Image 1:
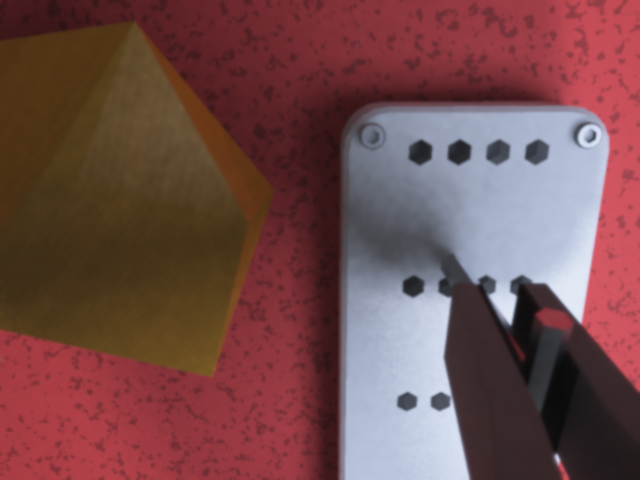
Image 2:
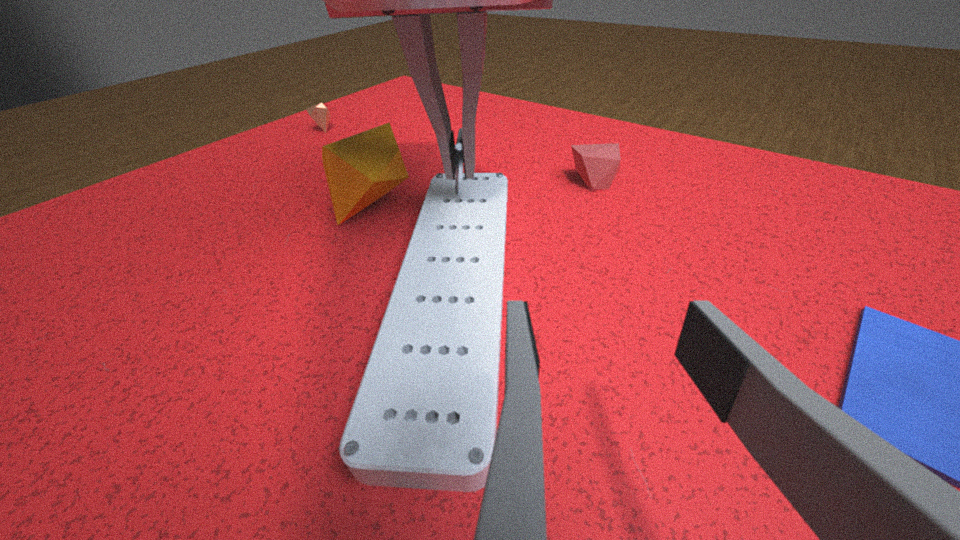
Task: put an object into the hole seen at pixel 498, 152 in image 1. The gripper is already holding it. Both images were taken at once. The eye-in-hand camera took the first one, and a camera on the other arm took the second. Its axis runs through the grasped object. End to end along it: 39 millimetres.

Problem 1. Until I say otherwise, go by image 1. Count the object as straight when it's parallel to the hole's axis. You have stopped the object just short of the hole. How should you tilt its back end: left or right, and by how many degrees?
Left, 7°
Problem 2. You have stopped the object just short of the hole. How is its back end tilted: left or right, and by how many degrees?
Right, 7°
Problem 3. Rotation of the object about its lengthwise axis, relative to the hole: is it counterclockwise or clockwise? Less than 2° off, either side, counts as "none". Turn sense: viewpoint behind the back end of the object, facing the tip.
none
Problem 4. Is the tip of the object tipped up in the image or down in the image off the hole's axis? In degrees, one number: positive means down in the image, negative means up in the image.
-11
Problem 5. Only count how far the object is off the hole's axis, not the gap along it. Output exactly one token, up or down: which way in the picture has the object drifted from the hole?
down
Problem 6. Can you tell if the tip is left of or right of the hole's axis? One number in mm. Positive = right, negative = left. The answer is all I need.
-8.2
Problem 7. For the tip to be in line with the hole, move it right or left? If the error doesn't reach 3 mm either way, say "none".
Right
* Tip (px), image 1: (450, 262)
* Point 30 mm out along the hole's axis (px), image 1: (564, 182)
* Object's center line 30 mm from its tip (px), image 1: (516, 360)
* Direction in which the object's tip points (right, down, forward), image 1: [-0.13, -0.47, 0.87]
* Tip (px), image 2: (458, 193)
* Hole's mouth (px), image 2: (474, 178)
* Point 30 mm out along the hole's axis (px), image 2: (471, 135)
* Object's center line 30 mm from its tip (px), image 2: (459, 153)
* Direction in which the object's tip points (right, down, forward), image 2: [-0.07, 0.60, 0.80]
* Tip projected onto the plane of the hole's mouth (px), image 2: (458, 195)
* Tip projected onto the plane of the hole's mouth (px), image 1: (448, 259)
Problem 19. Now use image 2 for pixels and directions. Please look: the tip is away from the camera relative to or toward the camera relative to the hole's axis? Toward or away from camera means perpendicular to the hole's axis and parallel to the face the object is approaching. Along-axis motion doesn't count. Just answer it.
Toward
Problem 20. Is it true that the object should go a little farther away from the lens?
Yes
